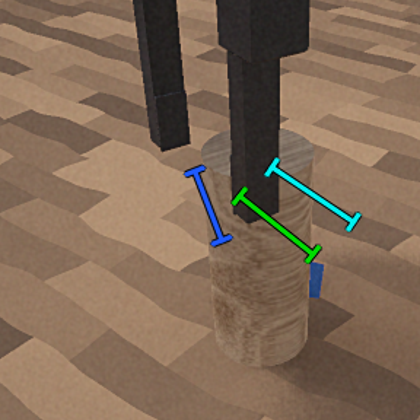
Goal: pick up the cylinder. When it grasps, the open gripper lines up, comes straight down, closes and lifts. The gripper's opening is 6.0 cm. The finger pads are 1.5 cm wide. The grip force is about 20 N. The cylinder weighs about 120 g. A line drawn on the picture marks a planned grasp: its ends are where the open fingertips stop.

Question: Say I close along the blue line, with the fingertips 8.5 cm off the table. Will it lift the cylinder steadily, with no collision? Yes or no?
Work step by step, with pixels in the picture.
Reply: Open fingertips: (194, 171) and (221, 240)
Way in: clear.
The fingers overlap it by 2.3 cm from their tips.
They only catch its edge, so the first finger pushes it aside.
Answer: No
